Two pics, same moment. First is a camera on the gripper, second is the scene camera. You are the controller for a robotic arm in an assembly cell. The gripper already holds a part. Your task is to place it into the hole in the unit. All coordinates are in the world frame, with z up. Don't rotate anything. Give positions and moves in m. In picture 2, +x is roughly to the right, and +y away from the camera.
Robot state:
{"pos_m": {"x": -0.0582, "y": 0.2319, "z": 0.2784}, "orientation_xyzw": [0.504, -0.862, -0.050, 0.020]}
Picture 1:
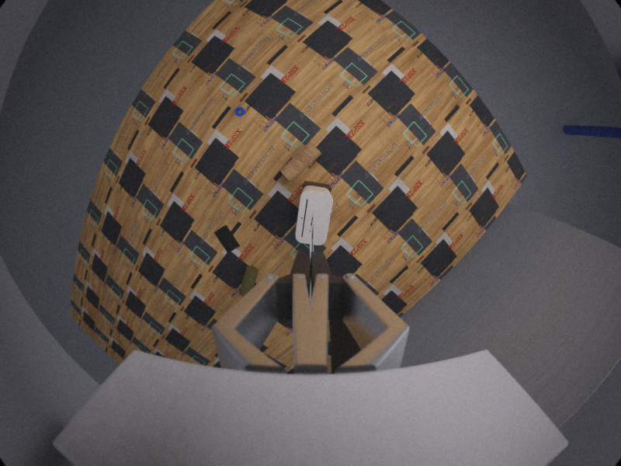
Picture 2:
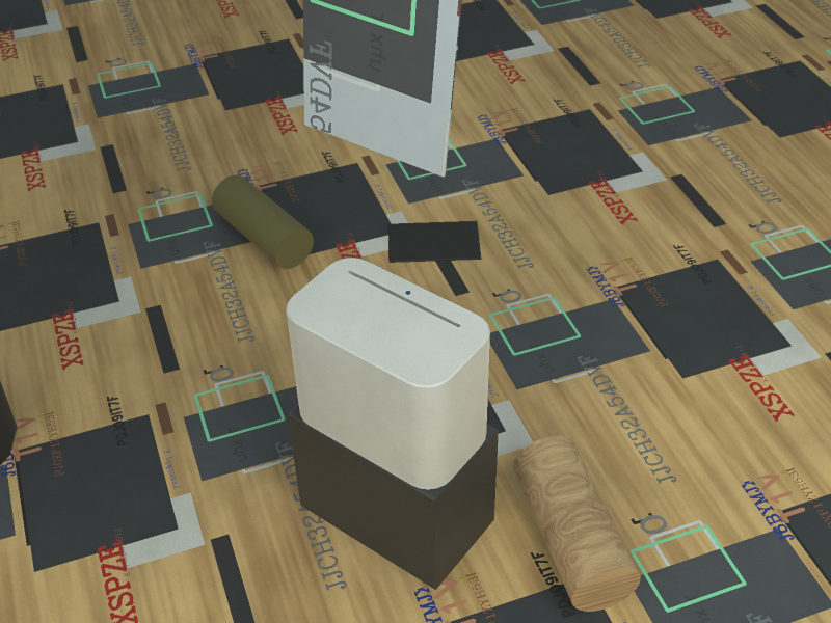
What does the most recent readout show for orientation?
[0.504, -0.862, -0.050, 0.020]
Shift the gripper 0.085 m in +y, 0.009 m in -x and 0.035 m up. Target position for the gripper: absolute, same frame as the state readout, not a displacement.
{"x": -0.0672, "y": 0.3169, "z": 0.3134}
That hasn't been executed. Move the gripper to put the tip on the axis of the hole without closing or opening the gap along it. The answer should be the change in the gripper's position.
{"x": 0.0078, "y": 0.0097, "z": 0.0000}
